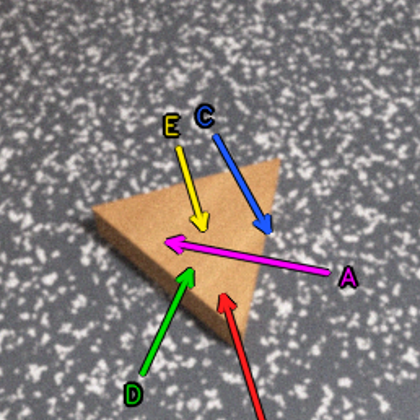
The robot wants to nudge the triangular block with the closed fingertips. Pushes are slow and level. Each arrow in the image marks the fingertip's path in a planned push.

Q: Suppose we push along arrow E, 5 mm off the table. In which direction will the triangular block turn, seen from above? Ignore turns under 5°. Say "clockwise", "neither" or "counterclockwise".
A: neither
